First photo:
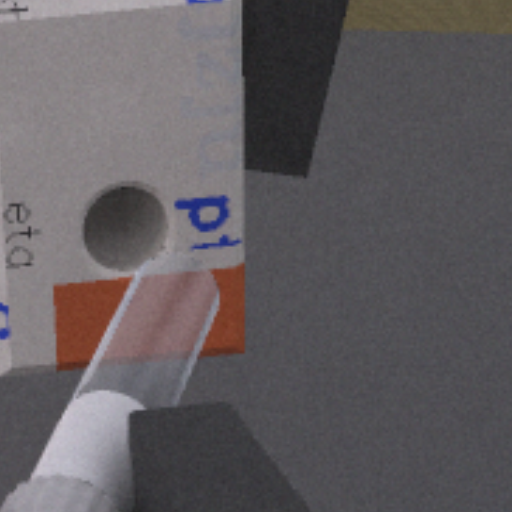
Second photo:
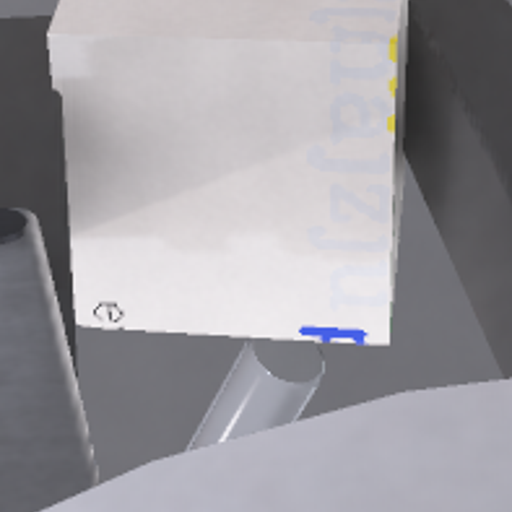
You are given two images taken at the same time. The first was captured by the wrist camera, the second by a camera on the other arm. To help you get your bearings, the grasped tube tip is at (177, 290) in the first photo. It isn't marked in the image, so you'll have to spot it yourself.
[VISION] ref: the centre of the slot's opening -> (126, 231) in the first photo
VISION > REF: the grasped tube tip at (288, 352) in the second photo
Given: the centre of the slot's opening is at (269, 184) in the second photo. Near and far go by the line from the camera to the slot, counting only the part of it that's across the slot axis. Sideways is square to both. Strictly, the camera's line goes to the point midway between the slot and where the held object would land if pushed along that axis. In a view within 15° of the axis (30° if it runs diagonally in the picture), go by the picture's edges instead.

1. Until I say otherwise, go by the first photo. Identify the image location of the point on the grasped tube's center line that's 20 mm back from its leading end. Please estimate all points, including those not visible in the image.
(130, 389)

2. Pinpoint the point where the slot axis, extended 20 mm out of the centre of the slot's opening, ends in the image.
(159, 289)

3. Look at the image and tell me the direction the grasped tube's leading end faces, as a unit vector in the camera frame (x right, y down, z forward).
[0.32, -0.54, 0.78]

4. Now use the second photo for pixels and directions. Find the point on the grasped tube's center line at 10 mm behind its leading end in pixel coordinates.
(255, 408)

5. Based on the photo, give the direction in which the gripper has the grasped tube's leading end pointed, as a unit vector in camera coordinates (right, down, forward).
[0.26, -0.64, -0.72]

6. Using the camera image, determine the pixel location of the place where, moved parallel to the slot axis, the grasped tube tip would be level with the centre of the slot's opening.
(285, 185)

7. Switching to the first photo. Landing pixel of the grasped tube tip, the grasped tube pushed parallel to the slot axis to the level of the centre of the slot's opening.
(141, 229)

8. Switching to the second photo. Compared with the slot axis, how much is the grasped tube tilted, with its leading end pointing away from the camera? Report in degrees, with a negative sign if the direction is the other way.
-10

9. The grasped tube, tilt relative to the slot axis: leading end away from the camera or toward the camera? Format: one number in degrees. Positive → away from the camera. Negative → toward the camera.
-10

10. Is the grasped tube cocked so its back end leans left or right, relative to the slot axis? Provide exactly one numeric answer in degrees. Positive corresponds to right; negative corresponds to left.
-21

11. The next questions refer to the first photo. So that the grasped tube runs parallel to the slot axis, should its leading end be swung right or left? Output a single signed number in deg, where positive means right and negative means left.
-23

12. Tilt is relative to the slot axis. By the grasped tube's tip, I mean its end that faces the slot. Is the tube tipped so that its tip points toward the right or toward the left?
Its tip points toward the right.
